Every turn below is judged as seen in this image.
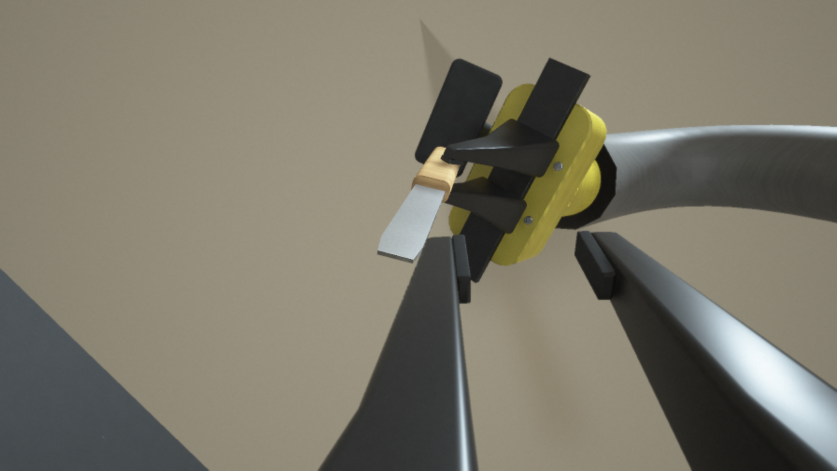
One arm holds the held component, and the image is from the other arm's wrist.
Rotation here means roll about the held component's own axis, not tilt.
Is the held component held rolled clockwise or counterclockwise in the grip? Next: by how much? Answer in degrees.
Counterclockwise, 11.9 degrees
